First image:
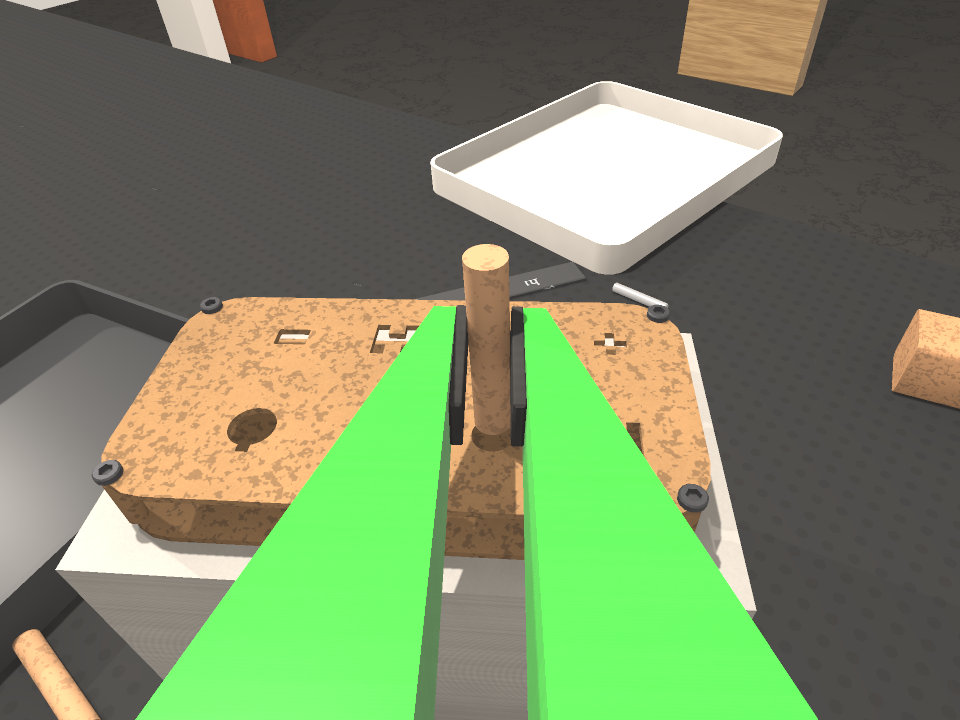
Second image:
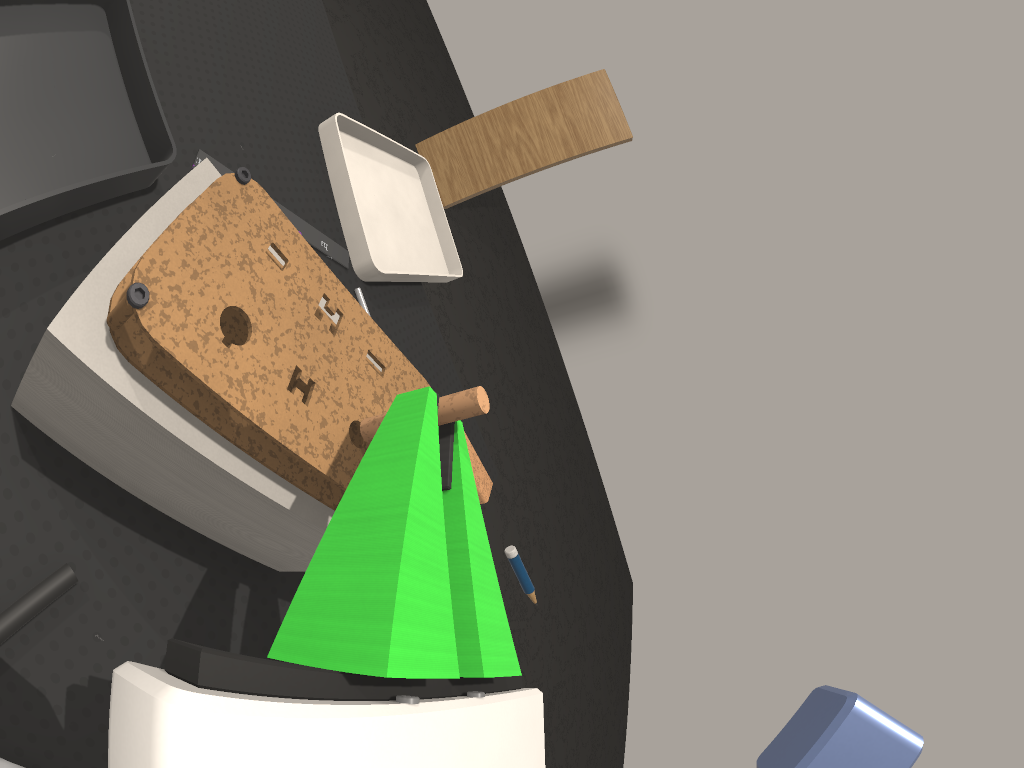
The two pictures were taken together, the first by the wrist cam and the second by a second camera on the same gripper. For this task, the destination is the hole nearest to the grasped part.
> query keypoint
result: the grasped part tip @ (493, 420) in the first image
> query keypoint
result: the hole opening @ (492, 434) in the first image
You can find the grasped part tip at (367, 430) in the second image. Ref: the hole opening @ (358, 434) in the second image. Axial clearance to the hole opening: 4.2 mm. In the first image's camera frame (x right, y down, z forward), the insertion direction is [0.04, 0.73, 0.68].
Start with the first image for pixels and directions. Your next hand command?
Shift the grasped part 1 mm towards the camera. Then slide it straight in.
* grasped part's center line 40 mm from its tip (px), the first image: (486, 280)
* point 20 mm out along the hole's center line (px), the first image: (489, 374)
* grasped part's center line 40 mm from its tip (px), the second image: (468, 403)
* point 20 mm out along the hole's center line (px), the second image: (403, 422)
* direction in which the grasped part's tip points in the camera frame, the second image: [-0.92, 0.25, 0.31]
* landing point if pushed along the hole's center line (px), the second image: (359, 433)
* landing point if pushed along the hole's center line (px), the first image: (493, 432)
